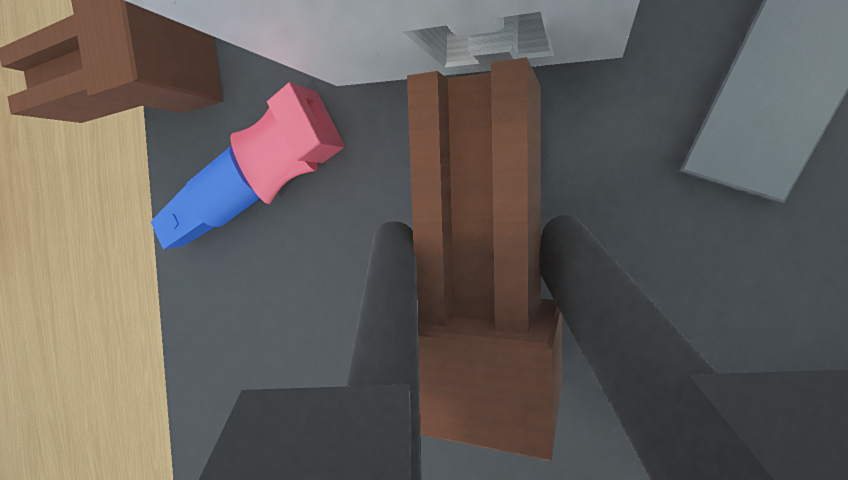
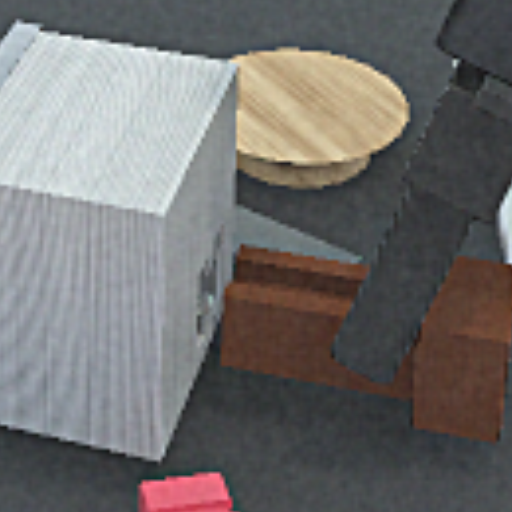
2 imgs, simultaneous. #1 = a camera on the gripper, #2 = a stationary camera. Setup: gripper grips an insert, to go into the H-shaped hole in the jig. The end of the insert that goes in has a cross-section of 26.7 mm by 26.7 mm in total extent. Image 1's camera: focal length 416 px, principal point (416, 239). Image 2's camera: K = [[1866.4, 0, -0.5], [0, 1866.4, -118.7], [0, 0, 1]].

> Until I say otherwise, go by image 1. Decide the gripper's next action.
Tilt the insert's rear end 2 degrees to the left, pivoting on its tip. Shift the insert 0.13 cm to the right and 0.31 cm nearer to the camera. Then push it straight in.
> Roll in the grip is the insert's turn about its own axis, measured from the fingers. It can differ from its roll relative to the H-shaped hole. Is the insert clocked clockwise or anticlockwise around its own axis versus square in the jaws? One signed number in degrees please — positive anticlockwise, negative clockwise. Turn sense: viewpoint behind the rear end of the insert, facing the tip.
22
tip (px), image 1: (478, 80)
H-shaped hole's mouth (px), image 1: (484, 44)
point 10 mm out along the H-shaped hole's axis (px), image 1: (483, 88)
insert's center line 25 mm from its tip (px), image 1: (480, 183)
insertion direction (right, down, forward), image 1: [0.00, -0.99, -0.13]
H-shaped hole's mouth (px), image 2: (209, 288)
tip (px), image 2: (230, 304)
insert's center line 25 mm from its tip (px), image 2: (310, 318)
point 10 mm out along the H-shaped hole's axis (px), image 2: (240, 295)
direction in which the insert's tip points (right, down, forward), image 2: [-0.95, -0.11, 0.29]
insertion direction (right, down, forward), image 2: [-0.94, -0.12, 0.33]
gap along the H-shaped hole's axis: 0.74 cm
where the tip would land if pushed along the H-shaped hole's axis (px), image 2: (207, 299)
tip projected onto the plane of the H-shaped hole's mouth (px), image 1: (479, 49)
